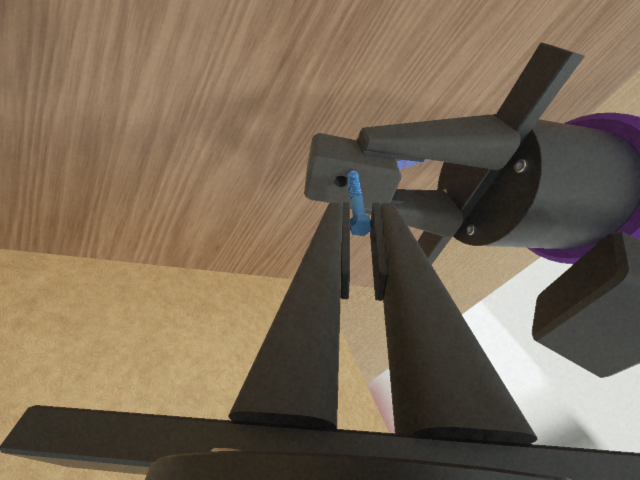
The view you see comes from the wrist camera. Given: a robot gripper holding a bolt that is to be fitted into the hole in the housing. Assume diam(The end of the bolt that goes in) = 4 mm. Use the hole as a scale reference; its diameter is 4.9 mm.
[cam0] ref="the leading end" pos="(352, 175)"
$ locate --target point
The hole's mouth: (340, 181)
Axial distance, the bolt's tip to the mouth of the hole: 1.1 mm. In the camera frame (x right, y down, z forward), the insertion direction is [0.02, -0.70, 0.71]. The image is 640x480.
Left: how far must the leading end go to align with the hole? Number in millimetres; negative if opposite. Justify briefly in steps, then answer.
Leading end at (352, 175), hole at (340, 181)
Gap along the axis ≈ 1.1 mm
Pushed straight in, it lands at (352, 173)
Its miss has a component of 12.4 px right
Scale that way ≈ 2.75 px/mm
Offset = 12.4 / 2.75 = 4.5 mm
Answer: 4.5

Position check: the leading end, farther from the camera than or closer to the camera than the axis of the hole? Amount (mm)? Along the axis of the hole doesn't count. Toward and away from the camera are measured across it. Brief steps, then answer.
Leading end at (352, 175), hole at (340, 181)
Gap along the axis ≈ 1.1 mm
Pushed straight in, it lands at (352, 173)
Its miss has a component of 6.8 px closer to the camera
Scale that way ≈ 2.37 px/mm
Offset = 6.8 / 2.37 = 2.9 mm
Answer: Closer, 2.9 mm
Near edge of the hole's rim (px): (340, 176)
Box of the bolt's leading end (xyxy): [347, 170, 358, 180]
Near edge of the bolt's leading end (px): (352, 170)
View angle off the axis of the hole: 33 deg
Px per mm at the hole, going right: 2.7
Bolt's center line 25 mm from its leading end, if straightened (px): (358, 220)
